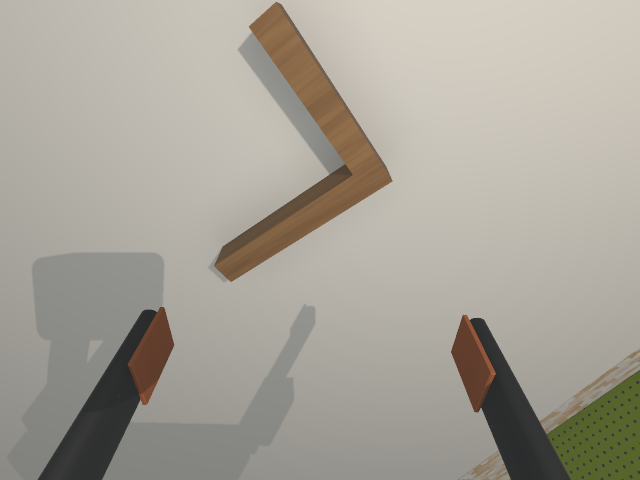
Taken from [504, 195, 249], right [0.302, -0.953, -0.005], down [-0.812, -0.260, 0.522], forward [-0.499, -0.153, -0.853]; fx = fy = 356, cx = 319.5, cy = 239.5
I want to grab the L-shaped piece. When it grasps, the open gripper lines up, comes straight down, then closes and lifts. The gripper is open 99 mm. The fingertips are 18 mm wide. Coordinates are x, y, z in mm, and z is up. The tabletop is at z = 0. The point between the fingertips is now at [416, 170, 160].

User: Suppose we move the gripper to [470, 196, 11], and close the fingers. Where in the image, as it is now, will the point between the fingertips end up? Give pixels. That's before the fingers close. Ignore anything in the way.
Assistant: [304, 82]

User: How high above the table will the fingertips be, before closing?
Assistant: 11 mm

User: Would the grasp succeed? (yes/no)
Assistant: yes

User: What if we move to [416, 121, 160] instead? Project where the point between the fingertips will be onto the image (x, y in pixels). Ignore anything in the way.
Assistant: [440, 359]

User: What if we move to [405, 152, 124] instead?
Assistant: [345, 297]
